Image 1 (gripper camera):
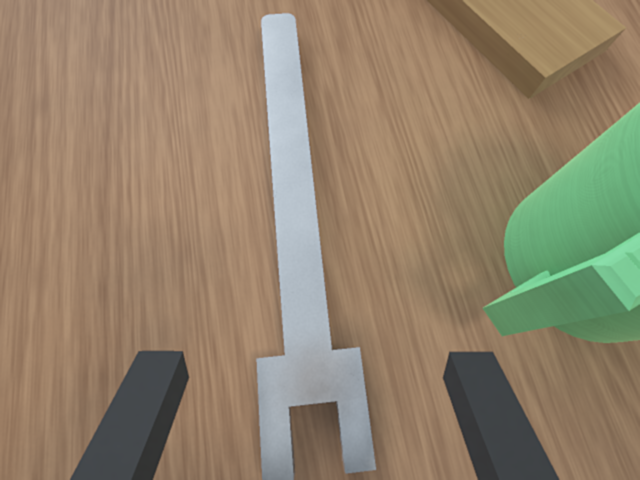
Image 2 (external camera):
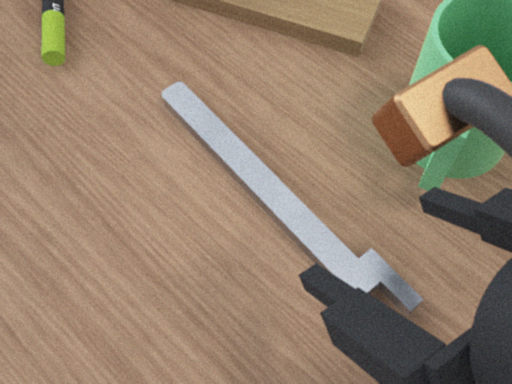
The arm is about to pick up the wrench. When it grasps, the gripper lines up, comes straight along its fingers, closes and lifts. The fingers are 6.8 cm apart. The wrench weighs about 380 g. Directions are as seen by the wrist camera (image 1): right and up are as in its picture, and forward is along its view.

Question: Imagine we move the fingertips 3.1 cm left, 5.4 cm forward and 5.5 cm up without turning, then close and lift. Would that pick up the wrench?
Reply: No

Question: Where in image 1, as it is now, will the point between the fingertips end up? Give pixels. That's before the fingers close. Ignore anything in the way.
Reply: (241, 183)
